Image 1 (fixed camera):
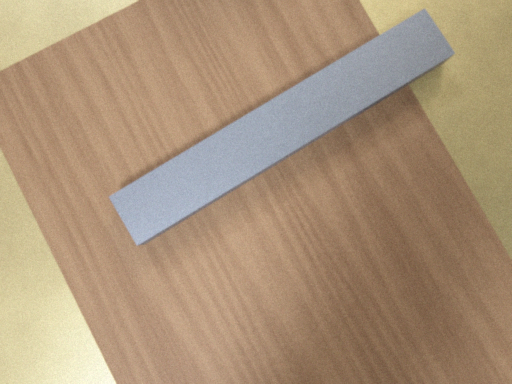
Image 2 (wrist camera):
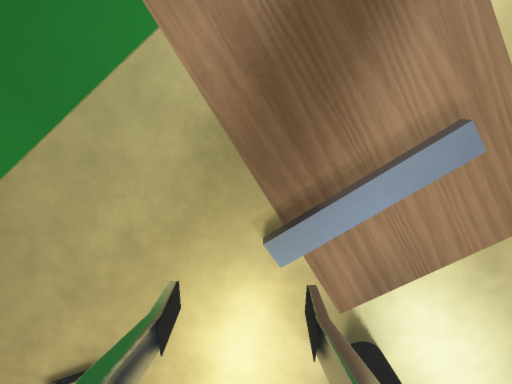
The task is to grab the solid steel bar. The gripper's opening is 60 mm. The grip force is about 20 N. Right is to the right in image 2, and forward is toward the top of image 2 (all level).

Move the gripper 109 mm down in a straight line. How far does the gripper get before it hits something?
All the way
